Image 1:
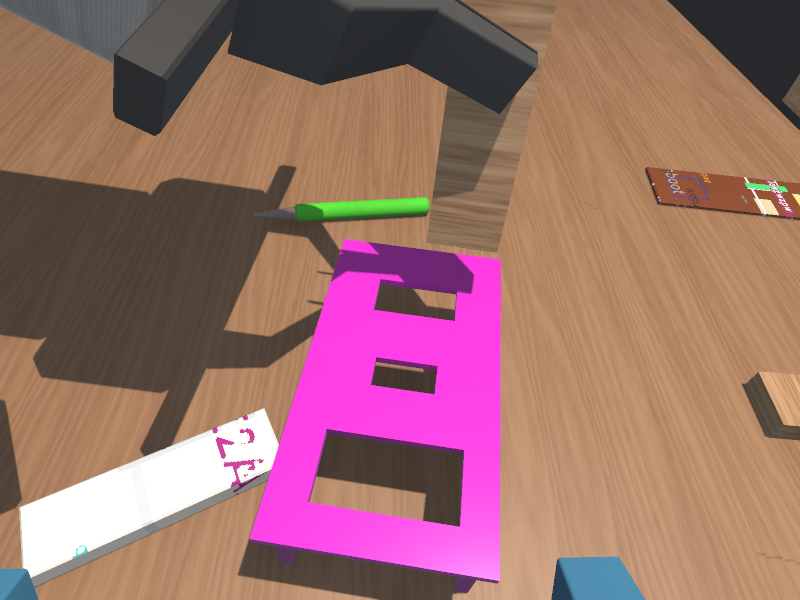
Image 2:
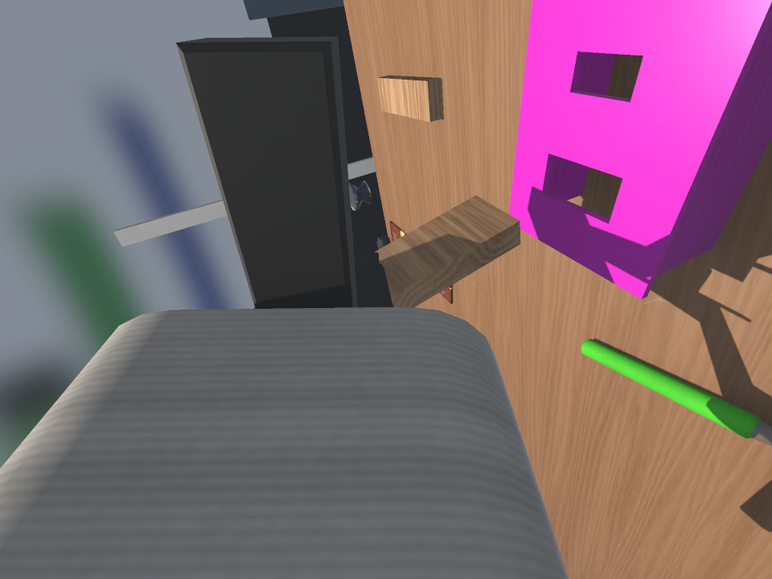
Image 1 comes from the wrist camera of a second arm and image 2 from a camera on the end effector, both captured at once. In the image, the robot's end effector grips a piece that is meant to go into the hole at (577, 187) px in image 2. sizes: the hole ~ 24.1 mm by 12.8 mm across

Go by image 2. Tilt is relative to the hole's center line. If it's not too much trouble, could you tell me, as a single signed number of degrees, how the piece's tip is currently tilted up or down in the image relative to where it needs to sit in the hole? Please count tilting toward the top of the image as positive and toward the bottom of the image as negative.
+9°

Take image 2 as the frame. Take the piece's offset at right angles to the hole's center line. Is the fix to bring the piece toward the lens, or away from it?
Toward the lens, 13.7 mm.

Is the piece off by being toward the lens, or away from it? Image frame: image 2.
Away from the lens, 13.7 mm.

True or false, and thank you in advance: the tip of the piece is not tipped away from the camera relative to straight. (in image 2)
True

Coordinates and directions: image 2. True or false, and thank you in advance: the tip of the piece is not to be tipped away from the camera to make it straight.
False

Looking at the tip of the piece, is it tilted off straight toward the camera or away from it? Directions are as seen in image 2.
Toward
